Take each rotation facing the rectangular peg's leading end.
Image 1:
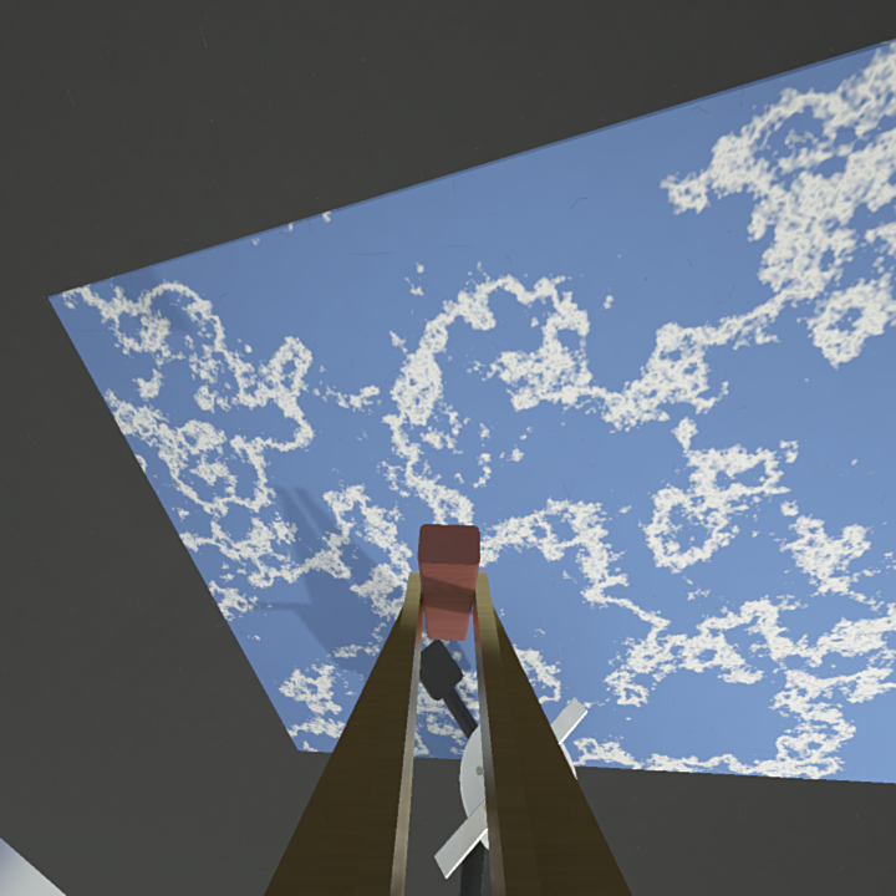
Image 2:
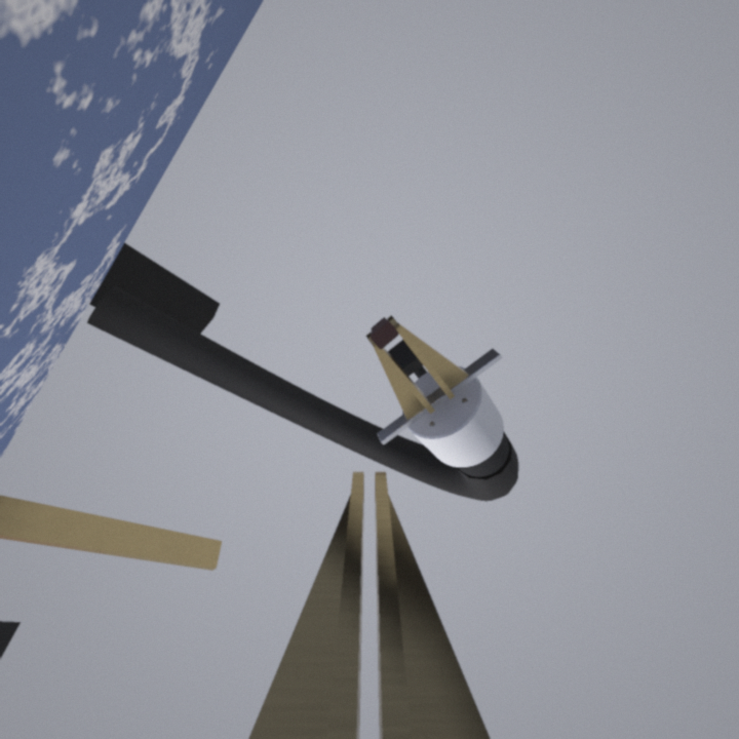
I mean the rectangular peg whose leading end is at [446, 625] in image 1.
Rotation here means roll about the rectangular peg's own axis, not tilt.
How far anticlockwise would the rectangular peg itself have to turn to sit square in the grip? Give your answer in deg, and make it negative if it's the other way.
-2
